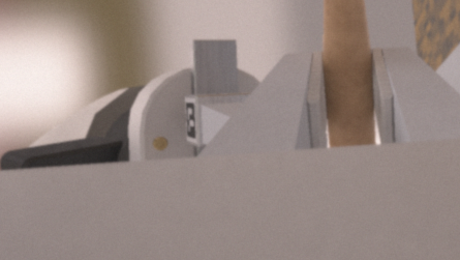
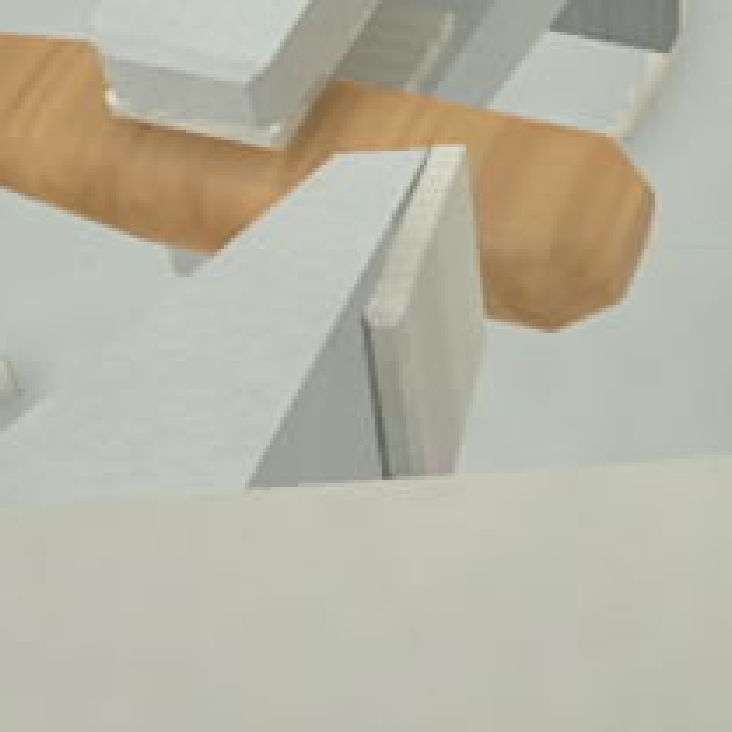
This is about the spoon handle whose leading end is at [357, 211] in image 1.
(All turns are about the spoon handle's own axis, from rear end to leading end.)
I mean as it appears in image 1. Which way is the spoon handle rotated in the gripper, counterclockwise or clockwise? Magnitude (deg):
Clockwise, 4.1°

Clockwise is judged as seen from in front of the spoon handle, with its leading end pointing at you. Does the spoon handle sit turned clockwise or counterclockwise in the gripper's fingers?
Counterclockwise

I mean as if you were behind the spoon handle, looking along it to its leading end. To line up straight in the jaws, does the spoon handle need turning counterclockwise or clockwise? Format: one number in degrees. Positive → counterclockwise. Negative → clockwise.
4.1
